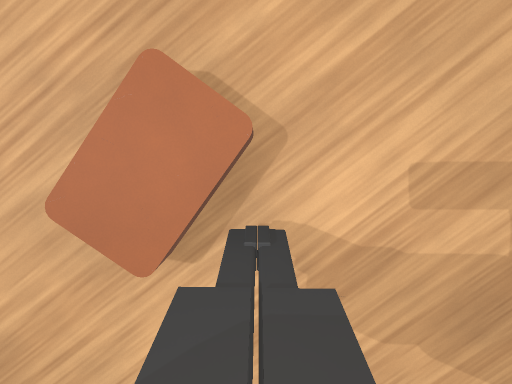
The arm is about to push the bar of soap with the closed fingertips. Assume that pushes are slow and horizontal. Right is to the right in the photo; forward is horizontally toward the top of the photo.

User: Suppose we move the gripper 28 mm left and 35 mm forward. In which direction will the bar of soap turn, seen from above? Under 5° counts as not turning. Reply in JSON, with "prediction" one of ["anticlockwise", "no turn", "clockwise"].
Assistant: {"prediction": "anticlockwise"}

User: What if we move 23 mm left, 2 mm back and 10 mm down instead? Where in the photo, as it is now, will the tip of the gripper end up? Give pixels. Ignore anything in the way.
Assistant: (213, 236)

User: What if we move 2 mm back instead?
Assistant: (257, 242)
